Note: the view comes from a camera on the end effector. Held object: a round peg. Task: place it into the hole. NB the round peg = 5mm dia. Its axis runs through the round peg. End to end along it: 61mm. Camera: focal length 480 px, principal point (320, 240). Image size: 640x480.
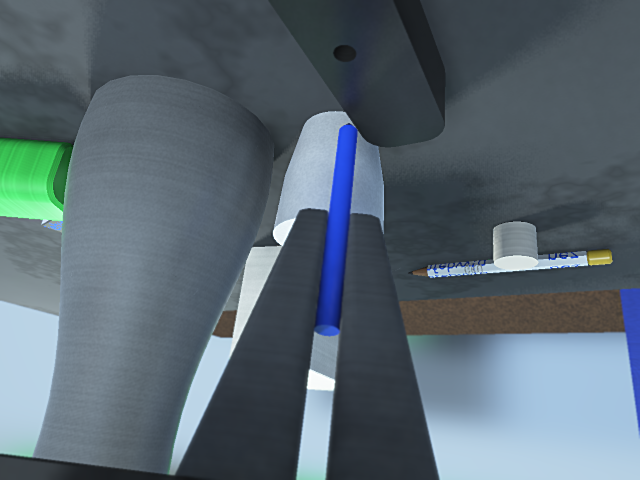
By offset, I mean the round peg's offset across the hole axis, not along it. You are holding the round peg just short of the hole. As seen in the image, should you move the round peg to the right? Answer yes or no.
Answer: No
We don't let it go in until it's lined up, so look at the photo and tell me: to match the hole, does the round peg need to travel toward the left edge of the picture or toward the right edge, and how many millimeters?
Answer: Toward the left edge, 2.9 mm
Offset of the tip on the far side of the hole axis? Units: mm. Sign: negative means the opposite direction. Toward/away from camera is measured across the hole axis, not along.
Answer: 24.1
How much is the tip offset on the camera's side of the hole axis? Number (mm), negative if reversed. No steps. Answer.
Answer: -24.1
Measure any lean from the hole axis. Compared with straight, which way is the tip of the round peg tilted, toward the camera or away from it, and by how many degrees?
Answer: Away from the camera, 13.3°
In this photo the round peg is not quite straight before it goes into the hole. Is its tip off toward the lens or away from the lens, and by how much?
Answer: Away from the lens, 13.3°
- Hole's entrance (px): (344, 53)
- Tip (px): (349, 124)
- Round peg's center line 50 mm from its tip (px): (331, 284)
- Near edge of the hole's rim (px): (345, 44)
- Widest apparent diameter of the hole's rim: 23 px
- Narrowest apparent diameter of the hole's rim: 17 px
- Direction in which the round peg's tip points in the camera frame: [0.11, -0.81, 0.58]
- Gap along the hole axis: 1.4 mm
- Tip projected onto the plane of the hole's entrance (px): (349, 120)
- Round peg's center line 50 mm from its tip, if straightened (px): (330, 304)
